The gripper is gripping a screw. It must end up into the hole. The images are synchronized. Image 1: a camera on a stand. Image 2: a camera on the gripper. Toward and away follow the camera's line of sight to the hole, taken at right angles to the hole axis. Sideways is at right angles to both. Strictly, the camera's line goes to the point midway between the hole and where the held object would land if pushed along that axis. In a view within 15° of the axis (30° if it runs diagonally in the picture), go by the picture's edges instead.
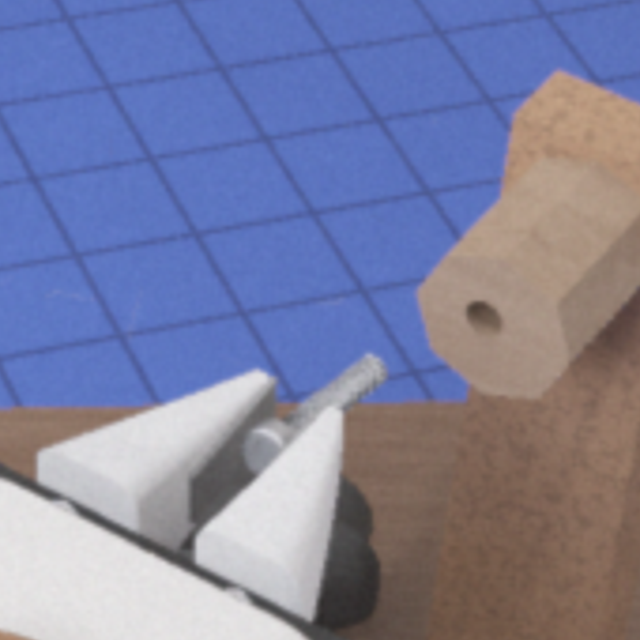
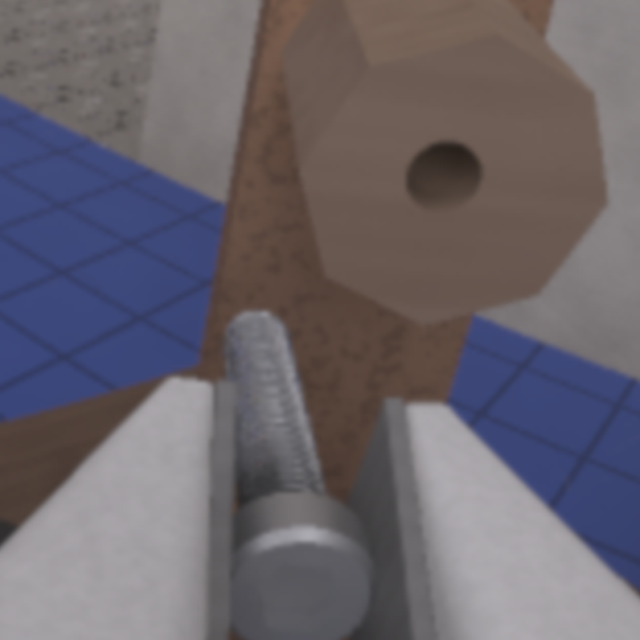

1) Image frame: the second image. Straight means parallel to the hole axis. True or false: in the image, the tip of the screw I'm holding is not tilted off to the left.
False
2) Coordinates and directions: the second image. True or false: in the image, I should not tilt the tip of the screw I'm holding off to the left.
True
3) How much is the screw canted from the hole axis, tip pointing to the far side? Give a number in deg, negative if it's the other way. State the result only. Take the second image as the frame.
11
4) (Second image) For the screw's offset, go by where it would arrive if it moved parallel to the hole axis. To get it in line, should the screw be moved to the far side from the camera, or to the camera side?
To the camera side, 7.6 mm.
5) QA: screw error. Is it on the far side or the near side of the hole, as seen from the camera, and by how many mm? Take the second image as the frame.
Far side, 7.6 mm
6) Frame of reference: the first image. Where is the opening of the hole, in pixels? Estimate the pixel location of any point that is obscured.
[484, 318]
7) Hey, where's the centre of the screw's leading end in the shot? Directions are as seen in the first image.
[373, 370]
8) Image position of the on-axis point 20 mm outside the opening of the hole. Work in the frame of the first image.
[428, 377]
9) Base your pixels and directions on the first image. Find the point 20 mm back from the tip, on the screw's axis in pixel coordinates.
[320, 411]
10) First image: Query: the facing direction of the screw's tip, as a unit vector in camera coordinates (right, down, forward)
[0.54, -0.32, 0.78]
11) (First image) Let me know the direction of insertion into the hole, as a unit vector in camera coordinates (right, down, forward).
[0.57, -0.48, 0.67]
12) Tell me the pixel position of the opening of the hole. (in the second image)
[444, 177]
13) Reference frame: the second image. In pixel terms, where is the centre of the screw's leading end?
[255, 339]
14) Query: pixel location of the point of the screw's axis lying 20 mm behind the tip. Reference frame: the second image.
[272, 439]
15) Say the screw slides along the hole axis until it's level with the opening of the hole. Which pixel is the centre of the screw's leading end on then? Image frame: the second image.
[253, 290]
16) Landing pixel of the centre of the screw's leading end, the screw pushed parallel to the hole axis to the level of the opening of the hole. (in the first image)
[397, 345]
